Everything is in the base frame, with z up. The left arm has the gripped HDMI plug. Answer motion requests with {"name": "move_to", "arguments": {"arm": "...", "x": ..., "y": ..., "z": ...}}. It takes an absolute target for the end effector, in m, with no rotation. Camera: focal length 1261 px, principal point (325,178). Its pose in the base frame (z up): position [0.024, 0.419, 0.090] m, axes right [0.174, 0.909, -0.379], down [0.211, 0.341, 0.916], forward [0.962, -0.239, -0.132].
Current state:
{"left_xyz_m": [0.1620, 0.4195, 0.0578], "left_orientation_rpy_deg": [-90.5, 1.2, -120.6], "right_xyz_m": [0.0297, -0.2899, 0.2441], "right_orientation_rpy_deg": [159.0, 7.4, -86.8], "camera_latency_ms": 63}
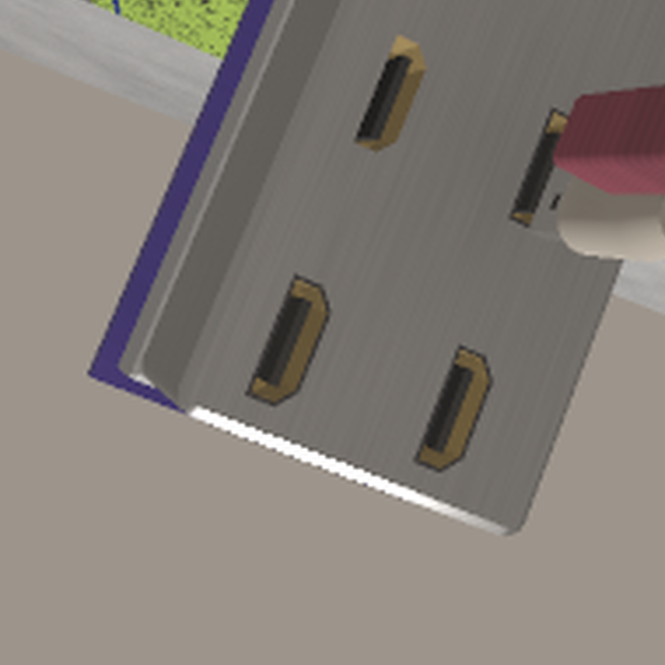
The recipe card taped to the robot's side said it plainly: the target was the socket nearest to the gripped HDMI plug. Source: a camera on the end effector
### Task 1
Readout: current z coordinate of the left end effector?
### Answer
0.0578 m
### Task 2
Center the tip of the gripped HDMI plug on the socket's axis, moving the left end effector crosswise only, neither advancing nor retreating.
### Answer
{"name": "move_to", "arguments": {"arm": "left", "x": 0.1623, "y": 0.4200, "z": 0.0554}}
